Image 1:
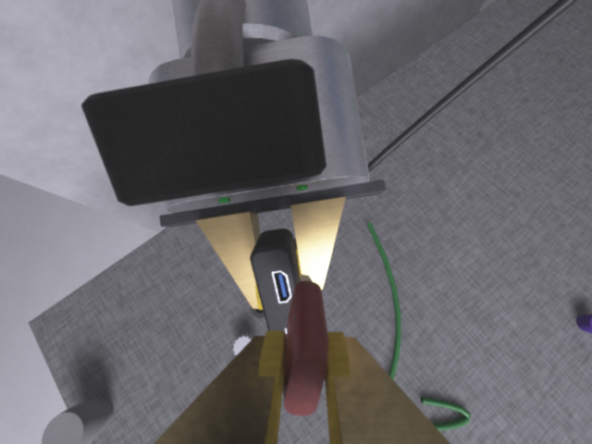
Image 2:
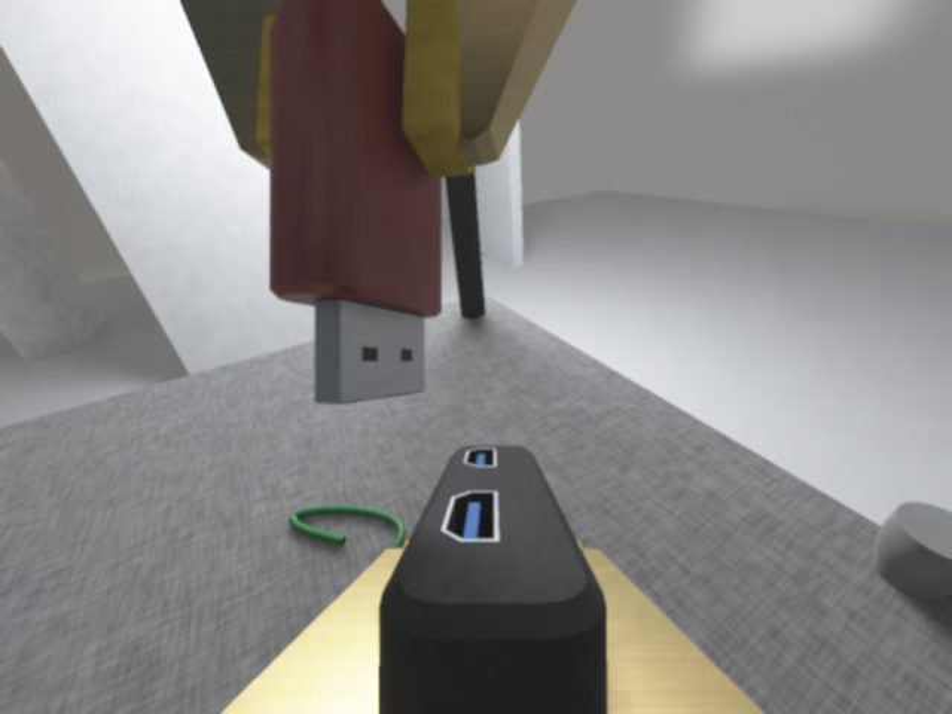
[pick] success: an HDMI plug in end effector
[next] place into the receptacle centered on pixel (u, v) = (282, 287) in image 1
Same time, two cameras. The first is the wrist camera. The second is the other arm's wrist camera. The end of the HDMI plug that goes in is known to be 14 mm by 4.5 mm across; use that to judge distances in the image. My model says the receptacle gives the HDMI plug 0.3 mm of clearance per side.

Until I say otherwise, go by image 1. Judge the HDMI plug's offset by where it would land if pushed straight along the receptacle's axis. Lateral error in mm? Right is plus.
8.6 mm

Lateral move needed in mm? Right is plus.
-8.6 mm

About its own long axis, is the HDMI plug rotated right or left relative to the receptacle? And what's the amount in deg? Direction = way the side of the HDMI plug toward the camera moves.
Right, 19 degrees

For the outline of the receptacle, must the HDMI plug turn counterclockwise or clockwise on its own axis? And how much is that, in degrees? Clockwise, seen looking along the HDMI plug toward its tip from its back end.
Counterclockwise, 19 degrees

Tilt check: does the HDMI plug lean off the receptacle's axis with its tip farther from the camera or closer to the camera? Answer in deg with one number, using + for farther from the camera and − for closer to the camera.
2

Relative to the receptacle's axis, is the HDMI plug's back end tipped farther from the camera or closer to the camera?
Closer

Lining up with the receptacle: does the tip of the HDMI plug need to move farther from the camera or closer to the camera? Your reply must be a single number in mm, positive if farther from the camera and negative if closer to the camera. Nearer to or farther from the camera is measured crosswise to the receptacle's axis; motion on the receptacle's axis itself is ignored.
7.6

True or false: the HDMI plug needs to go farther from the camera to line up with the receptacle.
True

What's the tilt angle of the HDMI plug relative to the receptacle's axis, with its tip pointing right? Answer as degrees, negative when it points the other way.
0
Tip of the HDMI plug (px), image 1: (304, 291)
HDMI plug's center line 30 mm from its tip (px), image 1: (304, 361)
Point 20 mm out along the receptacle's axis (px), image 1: (277, 320)
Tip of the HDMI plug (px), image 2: (371, 396)
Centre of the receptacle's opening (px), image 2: (472, 512)
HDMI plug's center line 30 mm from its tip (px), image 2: (371, 104)
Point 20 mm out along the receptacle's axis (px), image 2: (472, 338)
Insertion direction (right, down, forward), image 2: [0.00, 1.00, -0.04]
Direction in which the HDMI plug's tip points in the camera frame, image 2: [0.00, 1.00, -0.01]
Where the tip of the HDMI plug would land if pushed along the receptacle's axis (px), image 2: (369, 531)
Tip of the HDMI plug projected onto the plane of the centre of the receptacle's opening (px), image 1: (303, 272)

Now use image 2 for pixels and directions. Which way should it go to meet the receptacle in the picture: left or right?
Right

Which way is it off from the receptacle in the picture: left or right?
Left
